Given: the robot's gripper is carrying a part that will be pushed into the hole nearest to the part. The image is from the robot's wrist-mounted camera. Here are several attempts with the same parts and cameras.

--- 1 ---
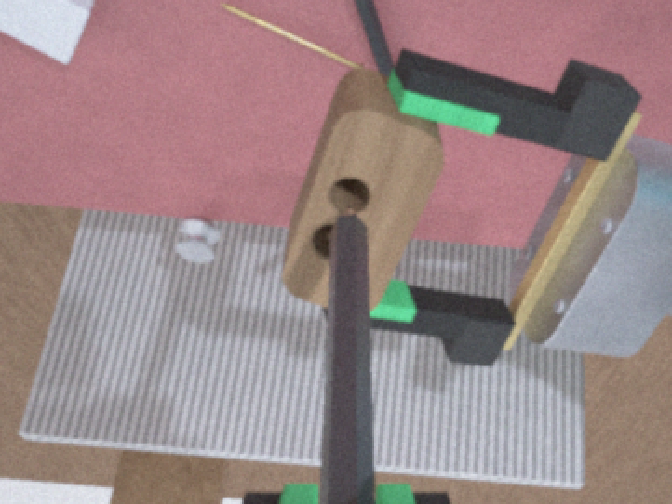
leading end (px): (349, 207)

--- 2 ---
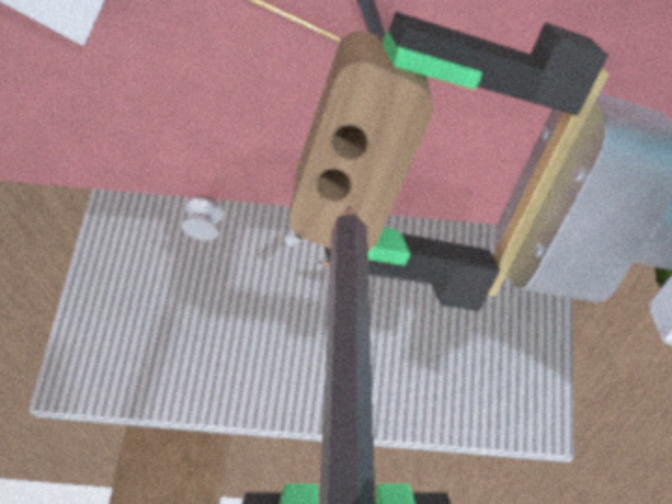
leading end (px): (349, 207)
